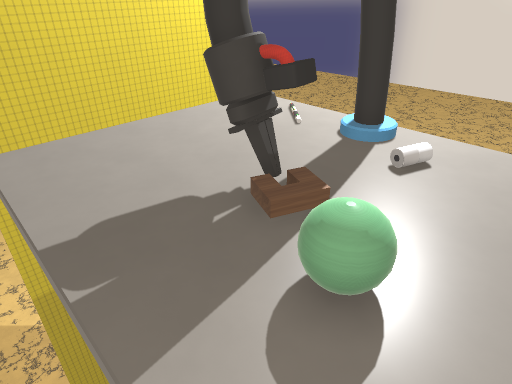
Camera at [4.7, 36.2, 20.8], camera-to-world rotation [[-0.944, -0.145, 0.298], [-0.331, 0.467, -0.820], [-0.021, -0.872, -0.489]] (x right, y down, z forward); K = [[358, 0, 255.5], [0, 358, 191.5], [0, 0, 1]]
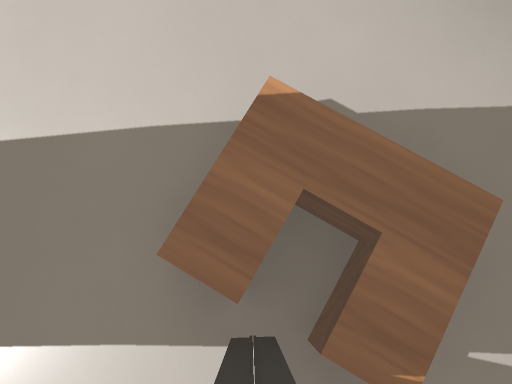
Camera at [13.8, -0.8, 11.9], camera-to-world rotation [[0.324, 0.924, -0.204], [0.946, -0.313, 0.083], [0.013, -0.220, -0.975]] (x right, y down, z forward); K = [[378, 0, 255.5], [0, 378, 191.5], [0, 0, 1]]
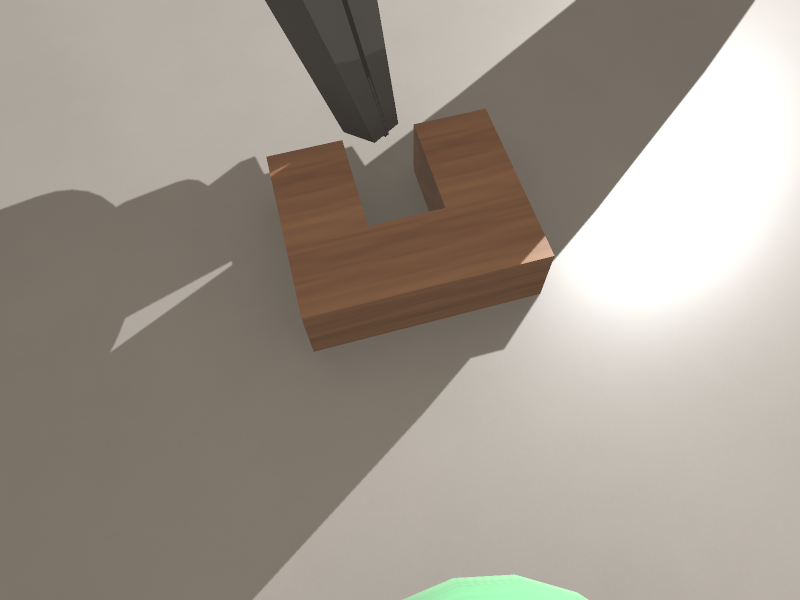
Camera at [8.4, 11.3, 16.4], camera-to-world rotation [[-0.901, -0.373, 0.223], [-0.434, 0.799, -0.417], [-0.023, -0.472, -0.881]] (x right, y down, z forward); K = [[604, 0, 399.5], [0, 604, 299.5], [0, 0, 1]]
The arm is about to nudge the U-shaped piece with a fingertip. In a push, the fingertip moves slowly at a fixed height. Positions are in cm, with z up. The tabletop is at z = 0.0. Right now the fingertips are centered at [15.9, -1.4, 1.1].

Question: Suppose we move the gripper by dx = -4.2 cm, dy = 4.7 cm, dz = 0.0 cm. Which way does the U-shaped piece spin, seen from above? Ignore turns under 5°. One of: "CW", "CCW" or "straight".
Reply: straight

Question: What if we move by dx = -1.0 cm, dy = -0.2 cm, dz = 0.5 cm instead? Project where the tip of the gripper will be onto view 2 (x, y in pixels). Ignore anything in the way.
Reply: [232, 331]
